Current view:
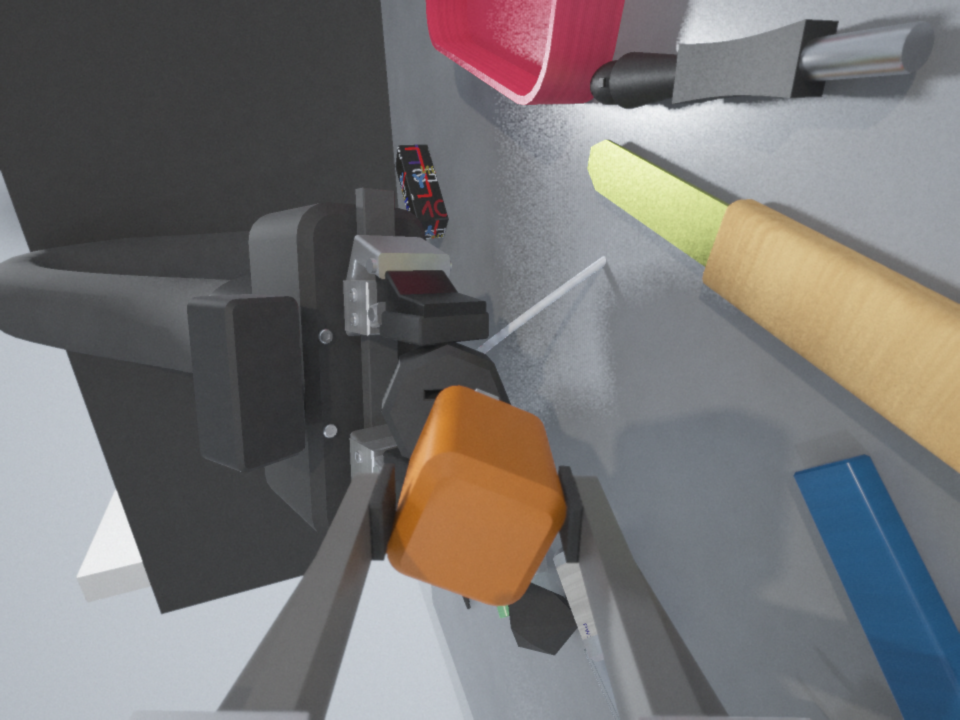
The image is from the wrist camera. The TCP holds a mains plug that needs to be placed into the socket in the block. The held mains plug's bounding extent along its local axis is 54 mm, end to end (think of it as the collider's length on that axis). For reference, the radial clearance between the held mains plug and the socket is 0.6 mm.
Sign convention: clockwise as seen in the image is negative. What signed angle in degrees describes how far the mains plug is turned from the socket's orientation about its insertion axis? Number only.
-22
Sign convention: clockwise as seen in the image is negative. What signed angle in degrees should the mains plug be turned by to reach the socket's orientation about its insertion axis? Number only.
22
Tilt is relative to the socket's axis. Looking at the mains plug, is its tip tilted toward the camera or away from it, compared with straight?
toward
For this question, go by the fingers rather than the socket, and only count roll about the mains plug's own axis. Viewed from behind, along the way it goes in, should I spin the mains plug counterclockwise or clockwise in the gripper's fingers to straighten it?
counterclockwise
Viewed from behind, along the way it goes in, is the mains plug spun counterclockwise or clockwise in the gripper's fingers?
clockwise
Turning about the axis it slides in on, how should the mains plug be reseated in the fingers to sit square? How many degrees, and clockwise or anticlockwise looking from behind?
22 degrees anticlockwise
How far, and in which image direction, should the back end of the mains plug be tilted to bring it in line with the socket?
11° to the right
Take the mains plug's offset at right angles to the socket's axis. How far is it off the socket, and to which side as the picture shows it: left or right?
10.2 mm to the right
